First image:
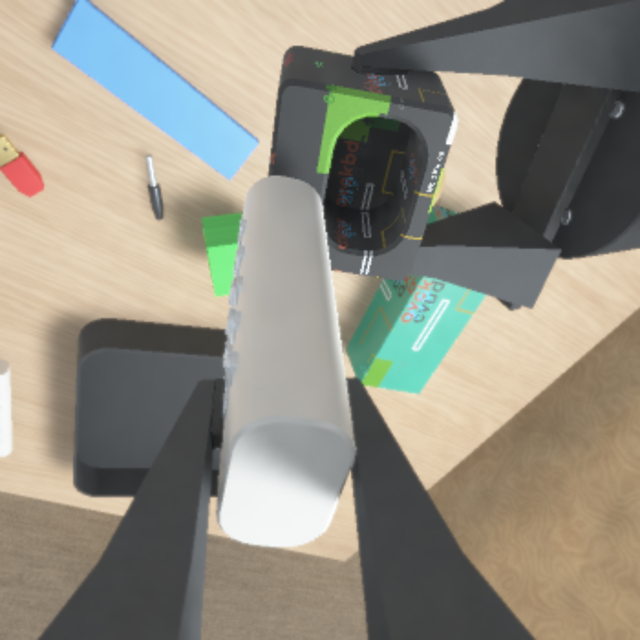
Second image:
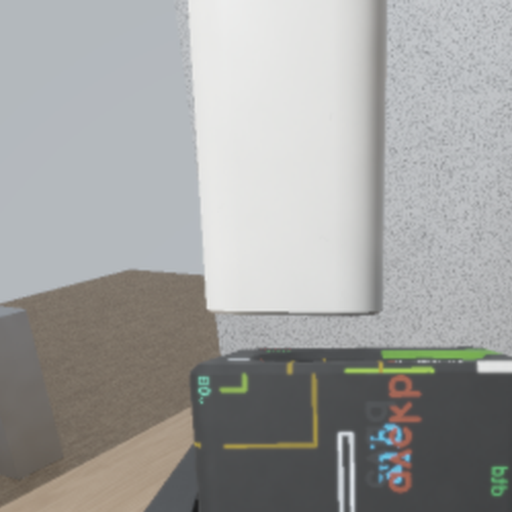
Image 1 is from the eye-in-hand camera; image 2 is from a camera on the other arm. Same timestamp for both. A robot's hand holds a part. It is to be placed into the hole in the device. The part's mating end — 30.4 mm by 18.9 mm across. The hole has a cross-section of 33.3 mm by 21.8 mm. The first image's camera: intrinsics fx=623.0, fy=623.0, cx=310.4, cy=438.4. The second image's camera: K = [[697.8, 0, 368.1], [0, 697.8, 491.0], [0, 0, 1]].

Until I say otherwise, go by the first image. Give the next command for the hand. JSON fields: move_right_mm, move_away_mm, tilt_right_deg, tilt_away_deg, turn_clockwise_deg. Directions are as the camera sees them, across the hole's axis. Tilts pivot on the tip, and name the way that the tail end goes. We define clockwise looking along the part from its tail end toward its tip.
{"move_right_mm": 23.1, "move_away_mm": -8.6, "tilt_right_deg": -3, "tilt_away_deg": 0, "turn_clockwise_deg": -4}
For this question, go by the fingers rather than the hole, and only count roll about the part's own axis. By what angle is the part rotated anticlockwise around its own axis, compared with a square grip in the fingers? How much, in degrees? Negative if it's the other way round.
-12
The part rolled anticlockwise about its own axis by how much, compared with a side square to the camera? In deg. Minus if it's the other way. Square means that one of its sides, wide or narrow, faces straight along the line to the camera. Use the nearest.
-12
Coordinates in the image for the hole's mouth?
[370, 190]
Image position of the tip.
[277, 236]
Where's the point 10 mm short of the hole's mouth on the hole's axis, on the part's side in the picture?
[373, 208]
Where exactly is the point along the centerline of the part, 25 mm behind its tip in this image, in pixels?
[278, 289]
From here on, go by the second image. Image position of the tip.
[296, 312]
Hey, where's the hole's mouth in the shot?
[369, 355]
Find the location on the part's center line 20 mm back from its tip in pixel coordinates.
[294, 189]
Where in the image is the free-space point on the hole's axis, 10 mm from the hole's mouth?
[369, 285]
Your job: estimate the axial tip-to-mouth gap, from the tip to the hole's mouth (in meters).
0.0064
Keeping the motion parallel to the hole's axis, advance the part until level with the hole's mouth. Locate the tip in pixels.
[298, 349]
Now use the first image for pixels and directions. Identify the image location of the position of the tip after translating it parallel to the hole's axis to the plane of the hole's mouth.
[279, 224]
